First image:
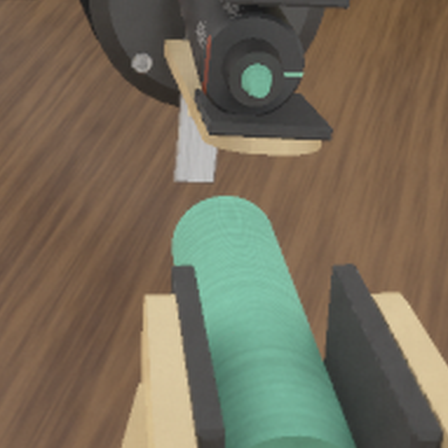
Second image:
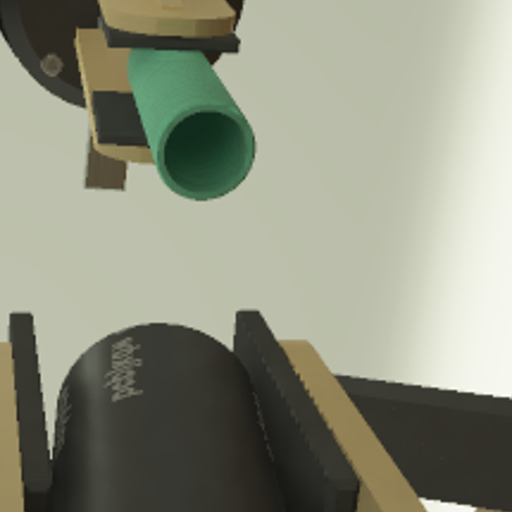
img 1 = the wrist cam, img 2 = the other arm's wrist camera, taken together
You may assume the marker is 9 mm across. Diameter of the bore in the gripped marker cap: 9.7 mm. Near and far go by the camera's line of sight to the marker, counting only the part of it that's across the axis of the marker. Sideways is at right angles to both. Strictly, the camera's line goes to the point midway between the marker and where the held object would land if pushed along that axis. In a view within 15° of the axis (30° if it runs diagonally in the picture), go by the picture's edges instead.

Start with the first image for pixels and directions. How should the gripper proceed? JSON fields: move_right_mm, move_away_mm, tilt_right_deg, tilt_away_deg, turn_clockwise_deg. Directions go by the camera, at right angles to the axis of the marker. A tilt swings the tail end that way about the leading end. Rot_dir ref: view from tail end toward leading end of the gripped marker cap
{"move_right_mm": 10.4, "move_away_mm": -3.3, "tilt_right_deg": -1, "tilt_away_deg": 2, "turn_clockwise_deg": 0}
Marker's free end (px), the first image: (260, 88)
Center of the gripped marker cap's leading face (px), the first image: (222, 243)
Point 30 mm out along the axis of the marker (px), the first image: (287, 152)
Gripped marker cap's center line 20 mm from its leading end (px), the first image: (239, 309)
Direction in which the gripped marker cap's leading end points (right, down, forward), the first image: [0.06, -0.44, 0.90]
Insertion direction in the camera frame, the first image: [0.05, -0.48, 0.88]
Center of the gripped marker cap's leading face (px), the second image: (205, 152)
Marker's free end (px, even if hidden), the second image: (151, 356)
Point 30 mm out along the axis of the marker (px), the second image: (142, 254)
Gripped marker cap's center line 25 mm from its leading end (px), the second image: (184, 108)
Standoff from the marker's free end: 4.32 cm
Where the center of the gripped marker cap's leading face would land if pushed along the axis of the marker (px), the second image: (239, 270)
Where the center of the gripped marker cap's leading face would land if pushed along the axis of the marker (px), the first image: (197, 133)
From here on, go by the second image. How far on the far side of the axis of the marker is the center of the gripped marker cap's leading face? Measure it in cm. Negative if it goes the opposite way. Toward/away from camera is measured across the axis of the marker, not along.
-0.64
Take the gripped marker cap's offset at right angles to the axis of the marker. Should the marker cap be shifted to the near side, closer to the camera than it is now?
No
